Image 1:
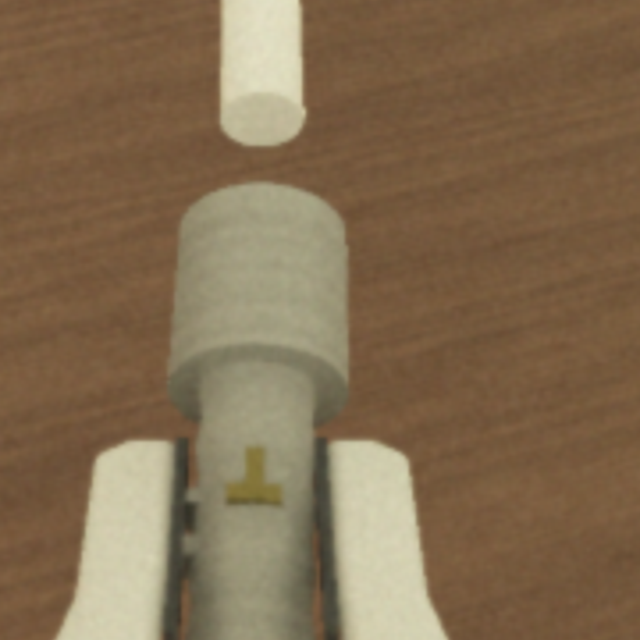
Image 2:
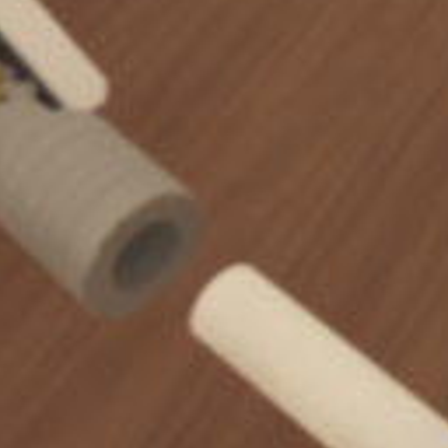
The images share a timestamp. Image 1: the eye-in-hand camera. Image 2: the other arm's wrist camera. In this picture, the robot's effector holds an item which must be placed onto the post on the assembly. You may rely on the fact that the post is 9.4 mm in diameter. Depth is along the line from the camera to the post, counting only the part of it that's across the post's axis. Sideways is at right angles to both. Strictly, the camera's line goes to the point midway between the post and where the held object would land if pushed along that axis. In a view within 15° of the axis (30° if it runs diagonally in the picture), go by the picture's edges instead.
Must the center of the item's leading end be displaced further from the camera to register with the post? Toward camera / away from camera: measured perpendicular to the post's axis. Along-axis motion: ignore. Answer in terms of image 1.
no
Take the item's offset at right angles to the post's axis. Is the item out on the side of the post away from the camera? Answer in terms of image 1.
Yes
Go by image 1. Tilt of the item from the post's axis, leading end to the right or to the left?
right
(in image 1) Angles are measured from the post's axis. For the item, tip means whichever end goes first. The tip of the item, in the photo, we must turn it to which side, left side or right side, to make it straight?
left
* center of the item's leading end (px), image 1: [262, 232]
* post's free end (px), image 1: [261, 119]
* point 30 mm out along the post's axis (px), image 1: [263, 355]
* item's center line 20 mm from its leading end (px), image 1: [257, 401]
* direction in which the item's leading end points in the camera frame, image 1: [0.03, -0.69, 0.72]
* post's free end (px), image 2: [223, 301]
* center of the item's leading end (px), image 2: [146, 255]
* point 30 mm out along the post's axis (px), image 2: [54, 162]
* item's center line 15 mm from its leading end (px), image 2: [69, 187]
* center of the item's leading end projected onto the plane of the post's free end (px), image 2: [223, 319]
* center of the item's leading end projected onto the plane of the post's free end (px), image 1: [262, 138]
